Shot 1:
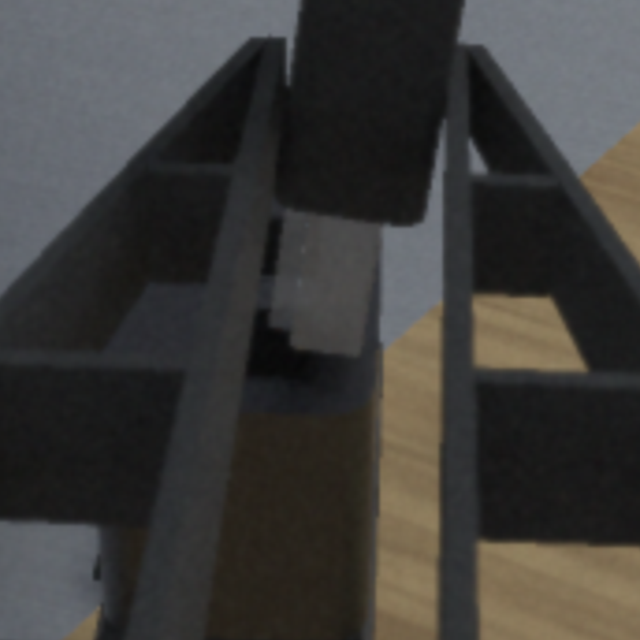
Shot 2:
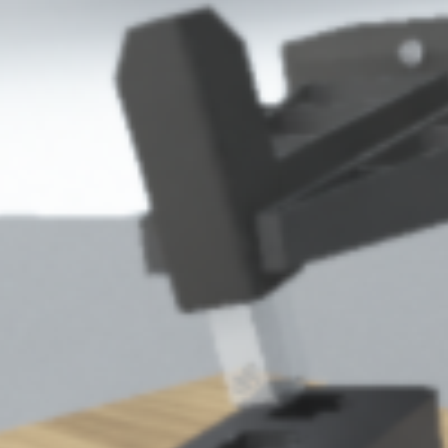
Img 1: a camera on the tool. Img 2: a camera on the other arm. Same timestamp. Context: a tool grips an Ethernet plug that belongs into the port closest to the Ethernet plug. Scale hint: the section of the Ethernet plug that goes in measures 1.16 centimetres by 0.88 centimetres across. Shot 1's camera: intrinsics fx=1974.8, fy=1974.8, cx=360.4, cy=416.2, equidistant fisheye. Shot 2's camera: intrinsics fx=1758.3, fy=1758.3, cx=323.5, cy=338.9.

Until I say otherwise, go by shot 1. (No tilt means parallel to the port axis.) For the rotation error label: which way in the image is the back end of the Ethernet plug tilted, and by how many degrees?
Right, 8°
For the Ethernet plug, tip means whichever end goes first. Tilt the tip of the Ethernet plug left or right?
Right
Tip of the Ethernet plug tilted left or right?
Left
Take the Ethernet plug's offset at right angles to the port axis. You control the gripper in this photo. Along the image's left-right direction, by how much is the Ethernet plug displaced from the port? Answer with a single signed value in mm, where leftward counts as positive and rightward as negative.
-5 mm
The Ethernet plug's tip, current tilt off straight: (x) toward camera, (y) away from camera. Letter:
x
